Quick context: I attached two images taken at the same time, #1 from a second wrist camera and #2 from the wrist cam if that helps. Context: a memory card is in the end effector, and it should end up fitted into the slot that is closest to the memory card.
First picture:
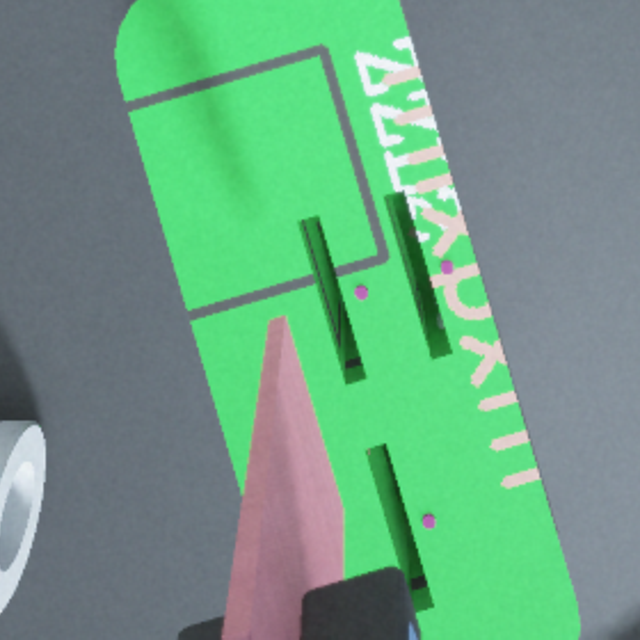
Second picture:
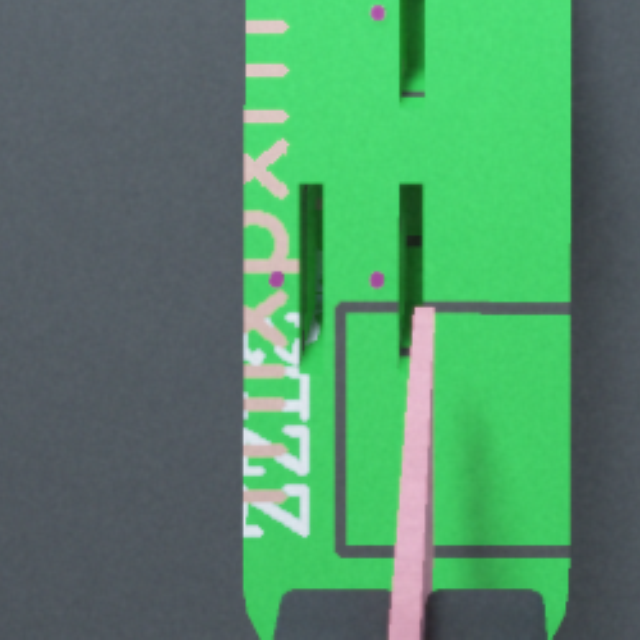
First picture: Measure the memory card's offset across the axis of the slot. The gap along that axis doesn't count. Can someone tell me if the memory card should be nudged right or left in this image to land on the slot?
It should be nudged right.
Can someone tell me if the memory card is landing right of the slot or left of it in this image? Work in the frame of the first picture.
It's landing left of it.
